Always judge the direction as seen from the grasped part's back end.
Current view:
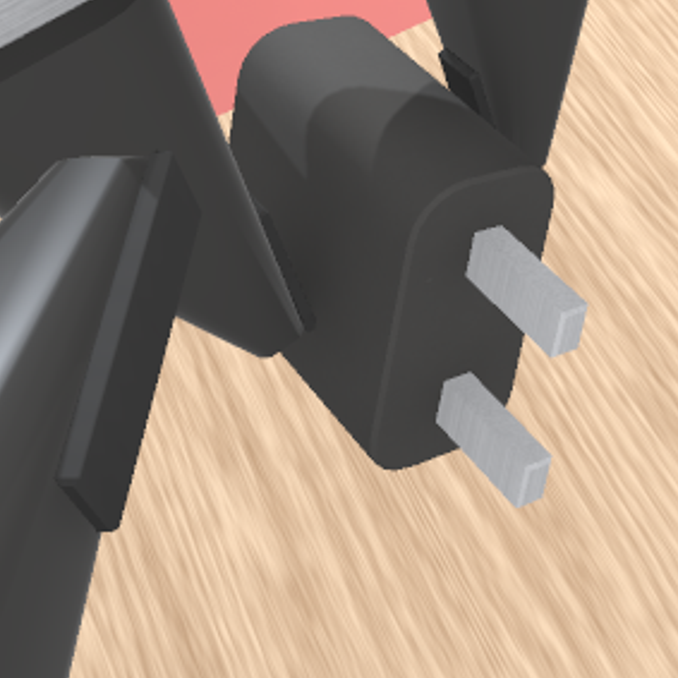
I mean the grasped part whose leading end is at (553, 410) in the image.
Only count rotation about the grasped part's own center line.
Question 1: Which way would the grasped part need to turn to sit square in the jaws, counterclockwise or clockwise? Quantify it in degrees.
26.5° clockwise
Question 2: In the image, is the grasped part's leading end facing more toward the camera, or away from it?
Toward
